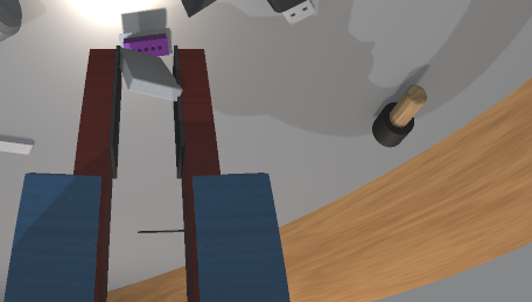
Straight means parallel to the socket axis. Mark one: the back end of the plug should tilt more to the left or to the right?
left
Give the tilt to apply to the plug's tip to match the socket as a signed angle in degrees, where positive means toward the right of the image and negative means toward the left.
+9°
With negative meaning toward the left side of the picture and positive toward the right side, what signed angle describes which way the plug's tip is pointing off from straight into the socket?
-9°
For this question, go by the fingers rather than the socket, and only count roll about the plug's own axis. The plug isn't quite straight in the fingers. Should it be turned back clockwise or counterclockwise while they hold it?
It should be turned back counterclockwise, 18 degrees.
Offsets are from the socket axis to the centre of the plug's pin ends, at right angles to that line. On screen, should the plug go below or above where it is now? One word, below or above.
below
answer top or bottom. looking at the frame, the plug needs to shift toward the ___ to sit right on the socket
bottom
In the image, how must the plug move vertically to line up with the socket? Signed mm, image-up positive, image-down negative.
-4 mm
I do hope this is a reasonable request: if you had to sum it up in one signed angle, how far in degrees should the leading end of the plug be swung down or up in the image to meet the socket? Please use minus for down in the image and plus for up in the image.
-5°
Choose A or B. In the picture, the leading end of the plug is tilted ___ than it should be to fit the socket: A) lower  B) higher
B
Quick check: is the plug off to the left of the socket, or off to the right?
It's off to the left.
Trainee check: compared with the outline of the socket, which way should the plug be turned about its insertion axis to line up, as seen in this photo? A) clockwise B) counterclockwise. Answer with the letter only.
B
